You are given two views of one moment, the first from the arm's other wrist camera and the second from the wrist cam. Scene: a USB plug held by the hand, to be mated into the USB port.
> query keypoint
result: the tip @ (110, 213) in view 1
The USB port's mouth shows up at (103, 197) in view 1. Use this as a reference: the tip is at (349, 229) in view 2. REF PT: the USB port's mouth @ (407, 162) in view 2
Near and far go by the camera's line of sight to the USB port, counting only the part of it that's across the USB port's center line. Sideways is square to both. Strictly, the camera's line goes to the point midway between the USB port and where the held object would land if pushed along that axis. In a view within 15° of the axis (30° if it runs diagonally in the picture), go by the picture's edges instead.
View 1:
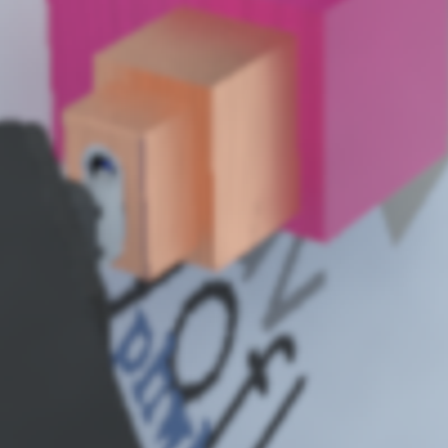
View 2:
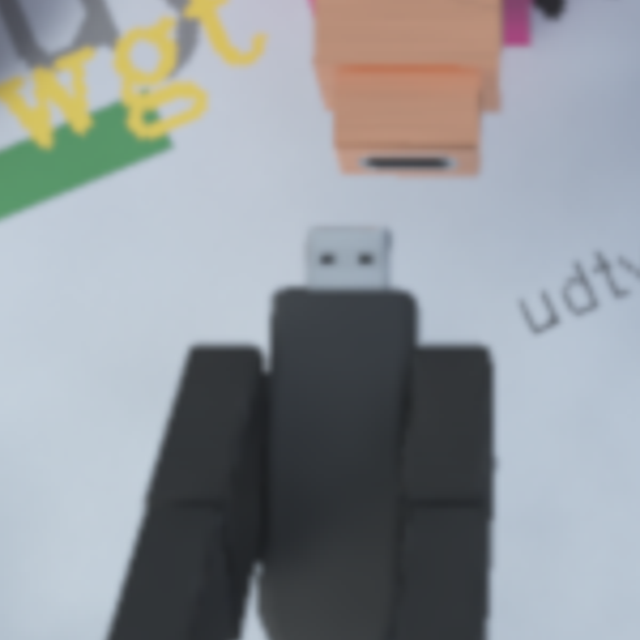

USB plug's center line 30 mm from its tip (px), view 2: (336, 534)
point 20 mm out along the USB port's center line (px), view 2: (403, 353)
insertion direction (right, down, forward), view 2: [0.01, -0.97, 0.23]
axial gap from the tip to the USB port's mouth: 9.8 mm
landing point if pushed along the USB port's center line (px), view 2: (352, 135)
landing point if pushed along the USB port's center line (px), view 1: (176, 170)
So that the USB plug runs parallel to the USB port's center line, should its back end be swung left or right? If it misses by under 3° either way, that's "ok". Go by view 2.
ok
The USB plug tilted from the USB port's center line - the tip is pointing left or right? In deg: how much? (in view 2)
right, 1°
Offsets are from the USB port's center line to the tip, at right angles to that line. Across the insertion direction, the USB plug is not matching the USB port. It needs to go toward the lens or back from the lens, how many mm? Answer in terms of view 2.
Back from the lens, 7.4 mm.
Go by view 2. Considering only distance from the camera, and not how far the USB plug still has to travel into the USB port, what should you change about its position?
Move it farther from the camera
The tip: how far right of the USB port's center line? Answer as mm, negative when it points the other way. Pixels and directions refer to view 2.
-5.6
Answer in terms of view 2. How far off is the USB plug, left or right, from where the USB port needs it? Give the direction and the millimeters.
5.6 mm left
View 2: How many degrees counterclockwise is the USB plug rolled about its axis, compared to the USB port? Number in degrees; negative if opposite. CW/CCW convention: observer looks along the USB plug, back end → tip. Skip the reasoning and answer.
0
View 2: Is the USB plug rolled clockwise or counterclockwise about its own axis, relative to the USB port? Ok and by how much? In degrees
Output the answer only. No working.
0°
